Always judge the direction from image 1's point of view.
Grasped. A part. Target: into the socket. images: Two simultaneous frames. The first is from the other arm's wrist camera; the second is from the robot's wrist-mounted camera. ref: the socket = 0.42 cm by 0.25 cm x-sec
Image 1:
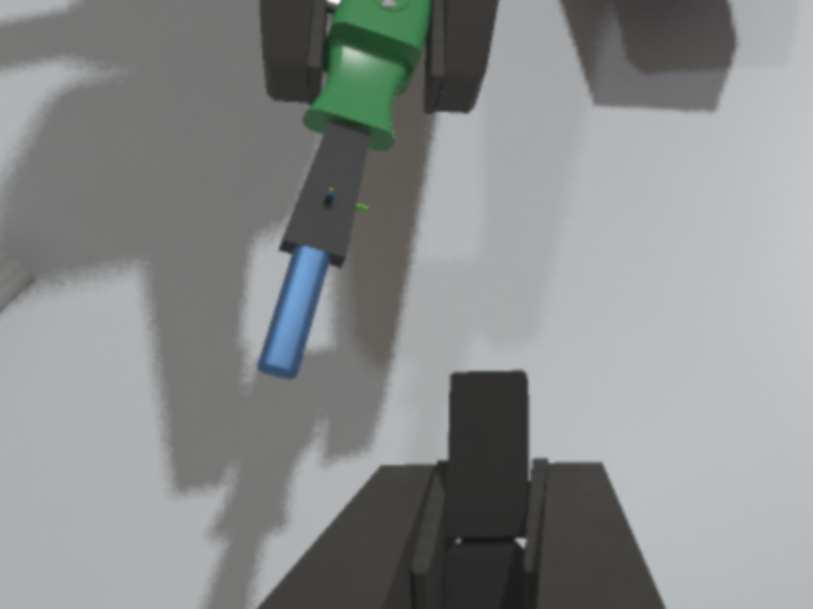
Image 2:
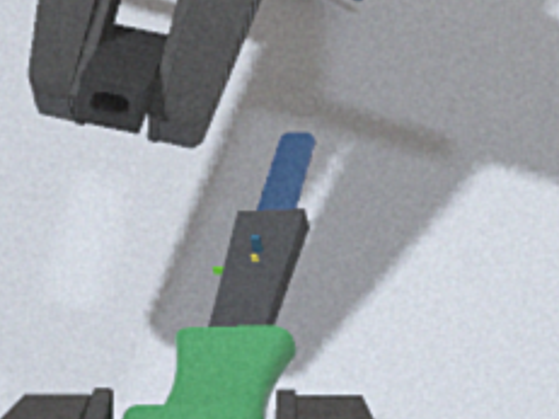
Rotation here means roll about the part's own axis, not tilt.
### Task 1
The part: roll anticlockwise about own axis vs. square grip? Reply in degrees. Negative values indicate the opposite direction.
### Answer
-11

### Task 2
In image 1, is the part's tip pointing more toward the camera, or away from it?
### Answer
Toward
